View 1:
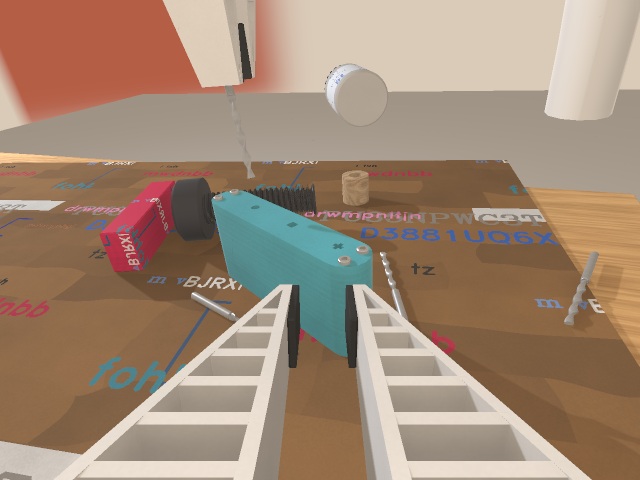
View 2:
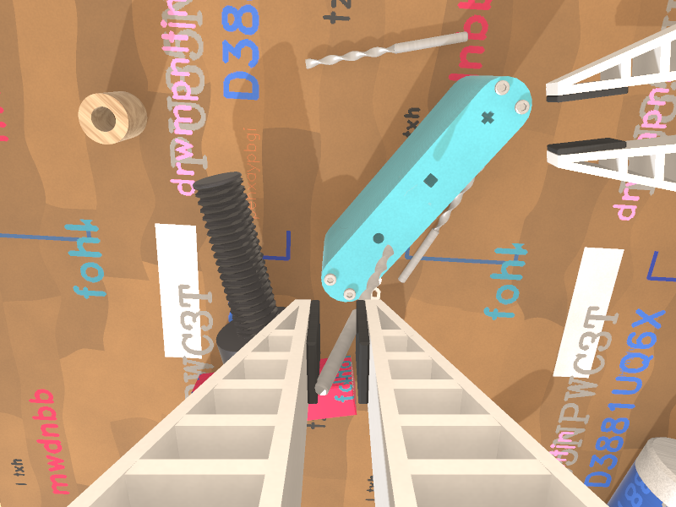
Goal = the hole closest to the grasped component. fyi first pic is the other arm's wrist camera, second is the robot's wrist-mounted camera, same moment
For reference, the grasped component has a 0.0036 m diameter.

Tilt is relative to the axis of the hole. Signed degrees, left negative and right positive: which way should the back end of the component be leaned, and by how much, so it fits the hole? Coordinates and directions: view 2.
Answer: +22°

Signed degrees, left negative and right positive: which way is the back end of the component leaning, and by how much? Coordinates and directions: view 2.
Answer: -22°

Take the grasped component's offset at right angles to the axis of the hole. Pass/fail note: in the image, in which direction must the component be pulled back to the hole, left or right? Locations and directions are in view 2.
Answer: Left

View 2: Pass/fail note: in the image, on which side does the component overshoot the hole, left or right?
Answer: Right

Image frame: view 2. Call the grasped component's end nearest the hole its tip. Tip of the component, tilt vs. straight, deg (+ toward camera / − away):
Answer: 6°

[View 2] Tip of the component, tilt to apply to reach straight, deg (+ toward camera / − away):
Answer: -6°

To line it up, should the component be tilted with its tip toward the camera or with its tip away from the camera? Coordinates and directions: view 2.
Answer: Tilt it 6° with its tip away from the camera.

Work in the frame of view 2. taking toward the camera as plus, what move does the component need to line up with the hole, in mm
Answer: -0.7 mm

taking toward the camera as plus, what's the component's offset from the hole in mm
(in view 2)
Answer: +0.7 mm

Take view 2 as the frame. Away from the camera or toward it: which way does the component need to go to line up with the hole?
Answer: away
